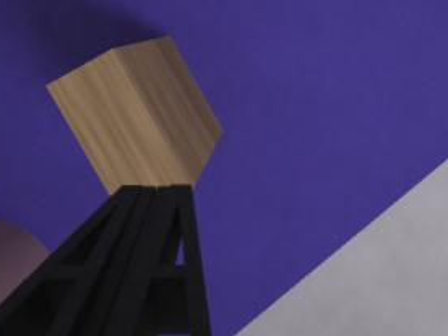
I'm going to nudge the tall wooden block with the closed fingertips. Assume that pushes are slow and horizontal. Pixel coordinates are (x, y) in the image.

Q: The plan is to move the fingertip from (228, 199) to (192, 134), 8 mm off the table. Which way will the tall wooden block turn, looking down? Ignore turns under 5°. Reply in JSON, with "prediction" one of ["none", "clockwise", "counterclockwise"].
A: {"prediction": "none"}
